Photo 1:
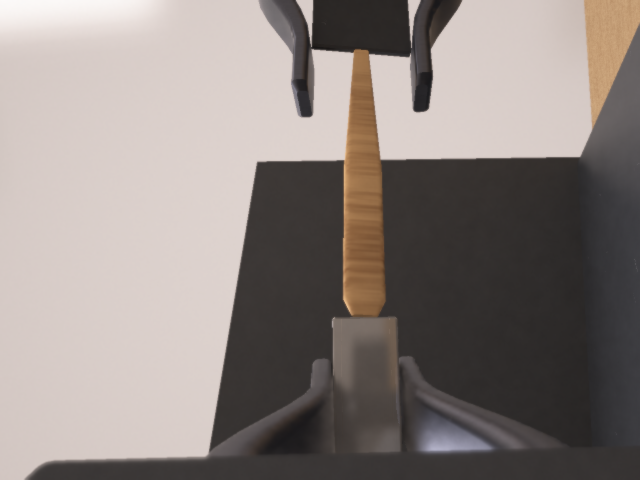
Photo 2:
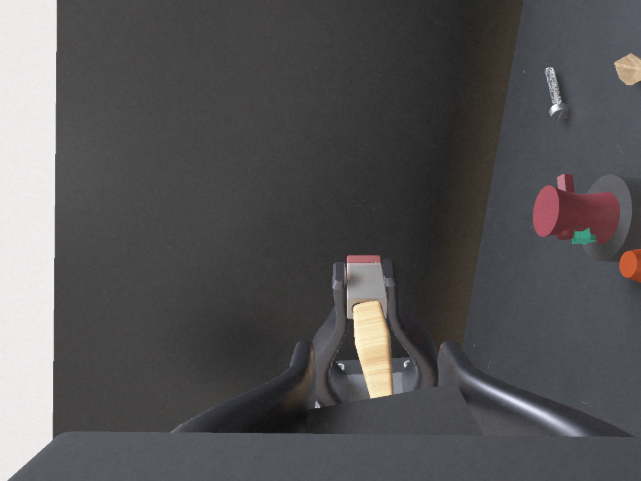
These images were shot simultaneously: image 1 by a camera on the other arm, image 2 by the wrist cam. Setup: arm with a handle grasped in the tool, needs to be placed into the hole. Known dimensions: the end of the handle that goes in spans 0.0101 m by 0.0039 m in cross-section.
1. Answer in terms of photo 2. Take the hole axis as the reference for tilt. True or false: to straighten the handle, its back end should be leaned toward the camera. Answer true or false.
false

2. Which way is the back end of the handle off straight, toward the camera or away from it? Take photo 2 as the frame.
Toward the camera, by 12°.
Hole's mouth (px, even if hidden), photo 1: (365, 318)
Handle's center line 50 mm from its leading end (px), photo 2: (374, 350)

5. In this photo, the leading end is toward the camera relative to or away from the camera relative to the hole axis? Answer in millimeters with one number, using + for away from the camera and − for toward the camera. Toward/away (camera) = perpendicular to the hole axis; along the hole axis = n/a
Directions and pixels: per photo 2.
-2

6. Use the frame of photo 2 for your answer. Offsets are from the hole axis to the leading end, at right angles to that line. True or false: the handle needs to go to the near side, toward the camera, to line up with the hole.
False
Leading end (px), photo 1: (364, 316)

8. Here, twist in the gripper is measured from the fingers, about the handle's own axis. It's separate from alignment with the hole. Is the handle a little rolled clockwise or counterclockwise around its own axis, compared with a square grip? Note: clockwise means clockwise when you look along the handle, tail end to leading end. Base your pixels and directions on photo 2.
Counterclockwise
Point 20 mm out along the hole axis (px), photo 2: (368, 335)
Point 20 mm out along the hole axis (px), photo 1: (363, 234)
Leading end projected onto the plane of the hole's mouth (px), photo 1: (364, 319)

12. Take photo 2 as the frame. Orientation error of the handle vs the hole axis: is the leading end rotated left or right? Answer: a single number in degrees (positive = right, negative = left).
-1
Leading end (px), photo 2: (366, 305)
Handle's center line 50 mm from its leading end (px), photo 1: (362, 140)
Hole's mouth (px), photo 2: (366, 308)

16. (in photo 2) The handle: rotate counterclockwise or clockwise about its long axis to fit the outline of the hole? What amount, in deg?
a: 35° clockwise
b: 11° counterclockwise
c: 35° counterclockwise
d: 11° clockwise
d

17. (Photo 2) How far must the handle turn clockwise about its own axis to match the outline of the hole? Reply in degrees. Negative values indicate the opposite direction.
11
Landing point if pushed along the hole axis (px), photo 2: (366, 304)

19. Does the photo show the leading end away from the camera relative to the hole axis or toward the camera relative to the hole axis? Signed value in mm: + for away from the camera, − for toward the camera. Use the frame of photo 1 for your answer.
2

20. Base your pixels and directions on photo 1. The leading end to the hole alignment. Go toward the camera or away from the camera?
Toward
